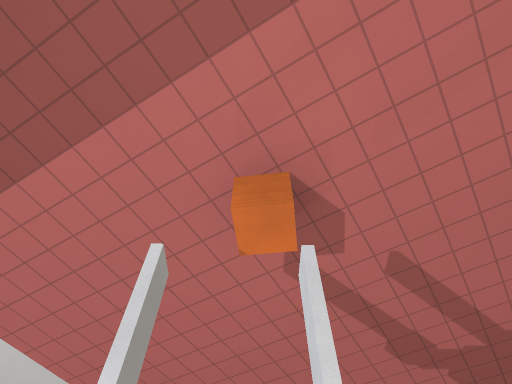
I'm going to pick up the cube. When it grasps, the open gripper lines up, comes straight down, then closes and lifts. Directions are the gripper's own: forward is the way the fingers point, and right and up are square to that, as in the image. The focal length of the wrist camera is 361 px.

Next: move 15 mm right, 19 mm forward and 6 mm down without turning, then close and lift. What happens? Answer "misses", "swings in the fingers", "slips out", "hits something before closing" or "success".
misses

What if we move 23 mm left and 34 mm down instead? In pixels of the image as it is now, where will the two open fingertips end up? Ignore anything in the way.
(128, 309) and (249, 310)

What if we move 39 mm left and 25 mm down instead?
(94, 295) and (217, 296)

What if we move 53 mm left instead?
(49, 257) and (183, 258)
